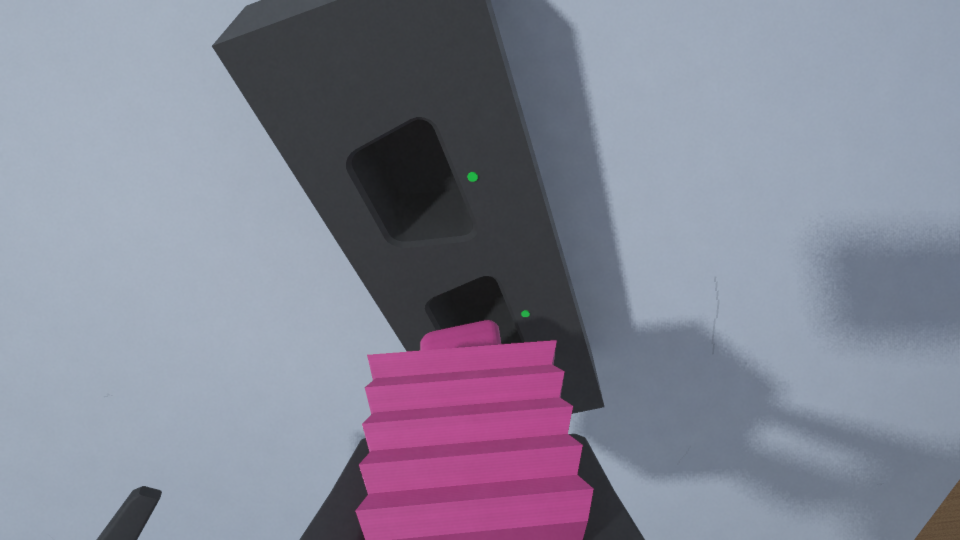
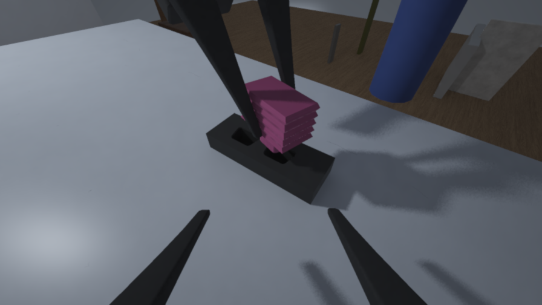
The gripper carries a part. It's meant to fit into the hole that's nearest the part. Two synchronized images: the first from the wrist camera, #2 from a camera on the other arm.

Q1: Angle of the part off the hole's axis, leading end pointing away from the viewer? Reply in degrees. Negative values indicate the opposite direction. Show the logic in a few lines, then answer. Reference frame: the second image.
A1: If it were straight, the part would be seen about 46° from end-on
It's seen about 48° from end-on
Its tail end leans 48 - 46 = 2° away from the viewer, so its leading end points toward the viewer
Answer: -2
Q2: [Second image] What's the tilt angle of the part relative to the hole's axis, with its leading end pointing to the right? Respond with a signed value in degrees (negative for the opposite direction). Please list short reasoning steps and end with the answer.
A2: Leading end at (273, 143)
50 mm back along its center line: (277, 93)
If it were straight, that would be at (274, 94)
The difference has a component of 3.2 px to the right
At about 1.36 px/mm, that's 3.2 / 1.36 = 2.4 mm
Its tail end leans asin(2.4 / 50) = 3° that way, so its leading end points to the left
Answer: -3
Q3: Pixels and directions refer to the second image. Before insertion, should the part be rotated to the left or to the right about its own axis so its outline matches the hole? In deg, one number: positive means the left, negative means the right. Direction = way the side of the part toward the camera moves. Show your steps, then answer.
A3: Across its leading end, its midline runs from (266, 146) to (280, 139)
Matched to the hole, that would run from (268, 148) to (278, 138)
So it's rolled about 17° to the left
Answer: -17
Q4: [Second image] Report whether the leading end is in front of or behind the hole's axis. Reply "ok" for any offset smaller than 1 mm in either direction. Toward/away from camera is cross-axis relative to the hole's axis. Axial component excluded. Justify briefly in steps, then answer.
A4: The second image: leading end at (273, 143), hole at (278, 152)
The first image: leading end at (460, 360), hole at (475, 325)
Let g be the gap along the axis, d the offset away from the second image's camera, and s the offset to the right in the second image
s ≈ -4.8 mm
In the second image it looks 8.9 mm out along the axis: 0.68 g + 0.73 d + 0.01 s = 8.9
In the first image it looks 8.1 mm out along the axis: 0.74 g - 0.51 d + 0.44 s = 8.1
Solving: g = 13.5 mm, d = -0.4 mm
Answer: ok
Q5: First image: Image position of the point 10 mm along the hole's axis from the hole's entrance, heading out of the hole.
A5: (477, 356)
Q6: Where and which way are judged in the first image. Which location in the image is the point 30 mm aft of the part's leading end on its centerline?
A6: (470, 483)
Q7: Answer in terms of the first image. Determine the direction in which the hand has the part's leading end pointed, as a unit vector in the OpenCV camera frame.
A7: [-0.09, -0.67, 0.73]
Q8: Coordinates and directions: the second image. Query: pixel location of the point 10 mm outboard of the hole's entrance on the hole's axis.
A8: (278, 145)
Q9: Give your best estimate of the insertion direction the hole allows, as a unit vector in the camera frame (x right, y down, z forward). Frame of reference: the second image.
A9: [0.01, 0.68, 0.73]
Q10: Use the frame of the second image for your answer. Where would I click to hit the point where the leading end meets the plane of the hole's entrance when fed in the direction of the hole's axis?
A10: (273, 153)
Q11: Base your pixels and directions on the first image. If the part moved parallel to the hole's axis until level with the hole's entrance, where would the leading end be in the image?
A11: (460, 318)
